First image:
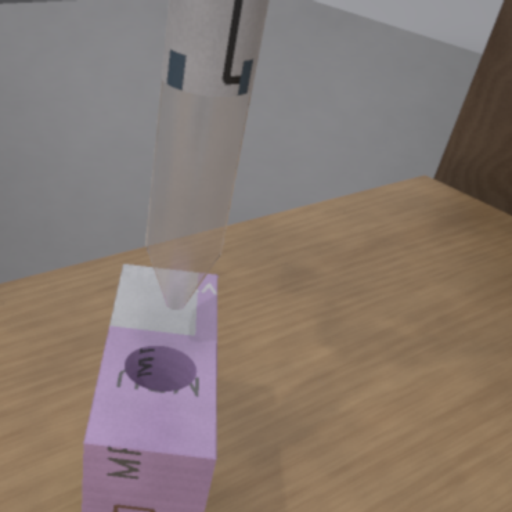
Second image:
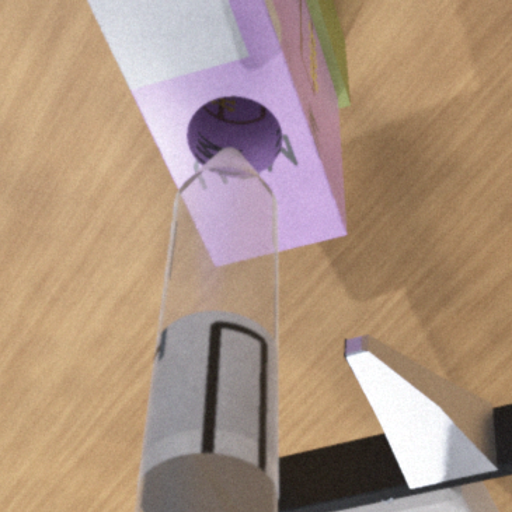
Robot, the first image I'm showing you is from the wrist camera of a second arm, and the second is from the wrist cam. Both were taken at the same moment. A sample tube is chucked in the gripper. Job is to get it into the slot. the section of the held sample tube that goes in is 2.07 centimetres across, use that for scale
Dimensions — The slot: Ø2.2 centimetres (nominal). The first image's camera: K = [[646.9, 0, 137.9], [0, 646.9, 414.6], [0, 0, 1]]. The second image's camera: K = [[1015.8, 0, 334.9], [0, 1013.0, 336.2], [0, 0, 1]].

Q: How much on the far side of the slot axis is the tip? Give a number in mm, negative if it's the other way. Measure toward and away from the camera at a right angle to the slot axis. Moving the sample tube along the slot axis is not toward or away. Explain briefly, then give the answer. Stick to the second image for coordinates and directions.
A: The second image: tip at [229, 157], slot at [234, 138]
The first image: tip at [175, 305], slot at [160, 367]
Let g be the gap along the axis, d the offset away from the second image's camera, and s the offset to the right in the second image
s ≈ -0.8 mm
In the second image it looks 4.2 mm out along the axis: 0.54 g + 0.84 d = 4.2
In the first image it looks 18.4 mm out along the axis: 0.79 g - 0.57 d - 0.24 s = 18.4
Solving: g = 18.2 mm, d = -6.7 mm
Answer: -6.7
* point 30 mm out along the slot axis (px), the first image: [171, 280]
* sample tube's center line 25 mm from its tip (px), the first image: [186, 224]
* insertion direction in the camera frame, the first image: [-0.08, 0.73, 0.68]
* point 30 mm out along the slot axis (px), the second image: [229, 217]
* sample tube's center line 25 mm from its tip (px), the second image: [225, 230]
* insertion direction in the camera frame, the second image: [-0.03, -0.69, 0.72]
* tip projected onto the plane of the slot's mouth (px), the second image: [233, 112]
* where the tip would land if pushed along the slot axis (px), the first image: [168, 355]
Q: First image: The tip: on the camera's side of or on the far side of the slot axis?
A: far side
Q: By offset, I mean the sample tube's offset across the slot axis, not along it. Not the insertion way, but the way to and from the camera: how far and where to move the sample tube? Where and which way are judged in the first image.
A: 6.6 mm closer to the camera
